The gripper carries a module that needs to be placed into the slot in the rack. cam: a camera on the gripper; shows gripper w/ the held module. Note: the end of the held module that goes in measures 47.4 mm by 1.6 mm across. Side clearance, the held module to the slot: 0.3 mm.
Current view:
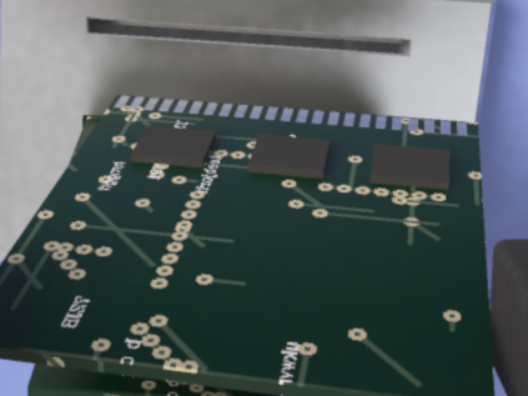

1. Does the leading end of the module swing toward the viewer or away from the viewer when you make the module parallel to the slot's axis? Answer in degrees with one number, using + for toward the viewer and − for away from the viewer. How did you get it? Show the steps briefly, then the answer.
Leading end at [291, 112]
50 mm back along its center line: [211, 369]
If it were straight, that would be at [326, 318]
The difference has a component of 46.4 px away from the viewer
At about 10.42 px/mm, that's 46.4 / 10.42 = 4.5 mm
Its tail end leans asin(4.5 / 50) = 5° that way, so its leading end points toward the viewer
Final answer: -5
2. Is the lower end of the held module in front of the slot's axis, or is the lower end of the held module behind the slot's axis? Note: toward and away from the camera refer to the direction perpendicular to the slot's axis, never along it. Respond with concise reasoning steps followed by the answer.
Leading end at [291, 112], slot at [249, 36]
Gap along the axis ≈ 20.3 mm
Pushed straight in, it lands at [283, 66]
Its miss has a component of 33.3 px away from the viewer
Scale that way ≈ 6.42 px/mm
Offset = 33.3 / 6.42 = 5.2 mm
Final answer: Behind
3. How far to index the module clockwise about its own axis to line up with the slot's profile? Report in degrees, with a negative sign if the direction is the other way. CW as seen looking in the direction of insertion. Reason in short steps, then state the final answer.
Across its leading end, its midline runs from [120, 99] to [473, 127]
Matched to the slot, that would run from [120, 88] to [472, 138]
So it's rolled about 4° anticlockwise
Final answer: +4
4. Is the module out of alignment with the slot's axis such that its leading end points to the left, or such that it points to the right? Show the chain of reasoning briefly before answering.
Leading end at [291, 112]
50 mm back along its center line: [211, 369]
If it were straight, that would be at [326, 318]
The difference has a component of 120.1 px to the left
At about 11.76 px/mm, that's 120.1 / 11.76 = 10.2 mm
Its tail end leans asin(10.2 / 50) = 12° that way, so its leading end points to the right
Final answer: Right
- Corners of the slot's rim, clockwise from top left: [87, 18], [410, 40], [408, 54], [87, 33]
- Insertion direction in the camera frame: [0.00, -0.26, 0.97]
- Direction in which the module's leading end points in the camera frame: [0.19, -0.36, 0.91]
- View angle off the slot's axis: 16°
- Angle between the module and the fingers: 15°
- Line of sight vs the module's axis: 28°
